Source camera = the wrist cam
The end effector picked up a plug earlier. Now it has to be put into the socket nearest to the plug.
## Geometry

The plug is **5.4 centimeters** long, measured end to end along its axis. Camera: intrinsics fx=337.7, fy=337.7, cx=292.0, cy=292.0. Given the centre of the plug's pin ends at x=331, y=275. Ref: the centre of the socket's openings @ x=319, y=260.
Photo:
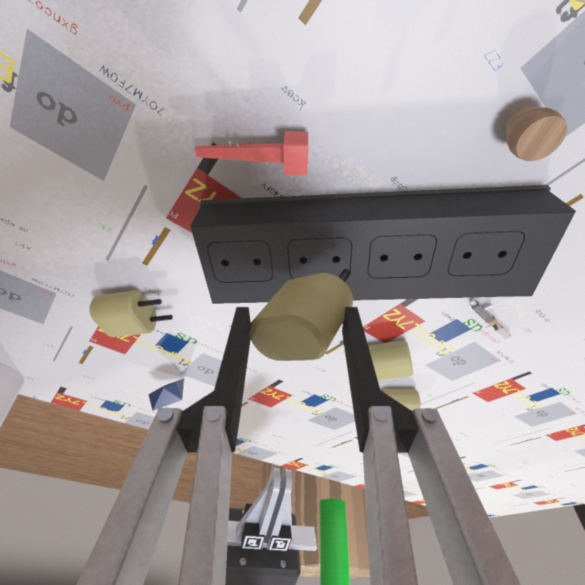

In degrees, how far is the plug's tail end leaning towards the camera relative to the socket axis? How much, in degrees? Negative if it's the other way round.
5
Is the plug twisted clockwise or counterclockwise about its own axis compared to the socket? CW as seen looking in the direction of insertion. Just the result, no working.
Counterclockwise
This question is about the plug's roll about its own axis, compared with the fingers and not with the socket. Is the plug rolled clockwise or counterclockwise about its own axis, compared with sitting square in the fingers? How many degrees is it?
30 degrees counterclockwise
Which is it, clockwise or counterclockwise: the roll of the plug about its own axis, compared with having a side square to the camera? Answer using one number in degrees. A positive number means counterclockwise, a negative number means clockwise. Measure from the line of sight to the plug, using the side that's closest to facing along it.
-35
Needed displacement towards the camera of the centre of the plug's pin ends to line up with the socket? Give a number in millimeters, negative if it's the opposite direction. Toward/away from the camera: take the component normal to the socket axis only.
-2.4
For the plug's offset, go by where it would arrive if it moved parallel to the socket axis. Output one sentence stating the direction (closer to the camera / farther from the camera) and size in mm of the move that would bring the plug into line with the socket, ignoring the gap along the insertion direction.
Move it 2.4 mm farther from the camera.
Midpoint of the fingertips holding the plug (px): x=296, y=319
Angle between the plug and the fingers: 27 degrees
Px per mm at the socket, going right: 1.7
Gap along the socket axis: 18.6 mm
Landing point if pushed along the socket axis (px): x=329, y=255
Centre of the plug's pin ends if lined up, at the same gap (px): x=320, y=279
